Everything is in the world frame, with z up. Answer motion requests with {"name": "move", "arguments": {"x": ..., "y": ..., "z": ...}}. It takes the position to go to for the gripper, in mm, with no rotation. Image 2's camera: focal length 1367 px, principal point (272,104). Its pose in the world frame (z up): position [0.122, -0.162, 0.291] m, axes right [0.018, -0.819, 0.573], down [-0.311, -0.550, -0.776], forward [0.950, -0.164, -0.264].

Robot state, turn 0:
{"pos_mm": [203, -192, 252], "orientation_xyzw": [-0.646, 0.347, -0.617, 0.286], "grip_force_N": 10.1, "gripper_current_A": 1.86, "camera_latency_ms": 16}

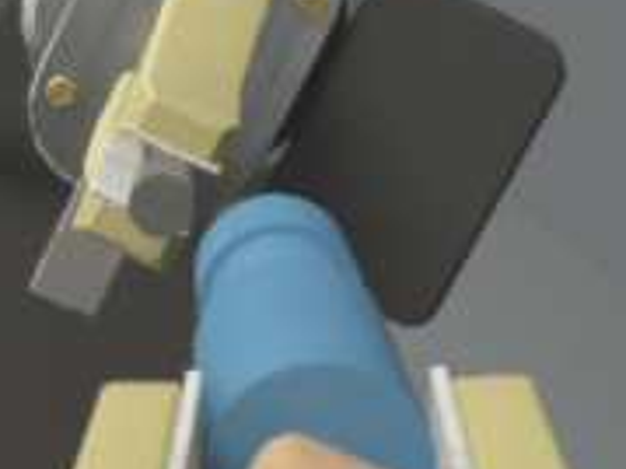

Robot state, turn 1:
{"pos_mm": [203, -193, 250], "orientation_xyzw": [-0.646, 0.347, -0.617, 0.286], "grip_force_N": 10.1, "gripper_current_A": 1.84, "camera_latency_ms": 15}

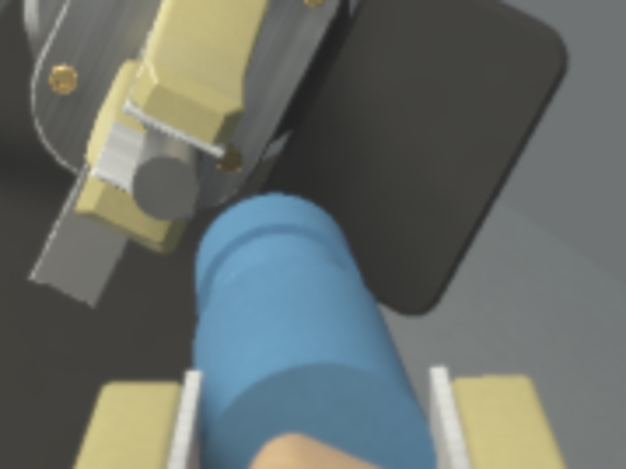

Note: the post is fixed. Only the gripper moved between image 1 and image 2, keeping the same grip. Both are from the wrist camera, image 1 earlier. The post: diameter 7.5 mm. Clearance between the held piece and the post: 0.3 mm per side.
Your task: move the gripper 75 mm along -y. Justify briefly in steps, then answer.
Now at [203, -193, 250]
Move by [0, -75, 0]
x: 203 + 0 = 203
y: -193 - 75 = -268
z: 250 + 0 = 250
Final answer: {"name": "move", "arguments": {"x": 203, "y": -268, "z": 250}}
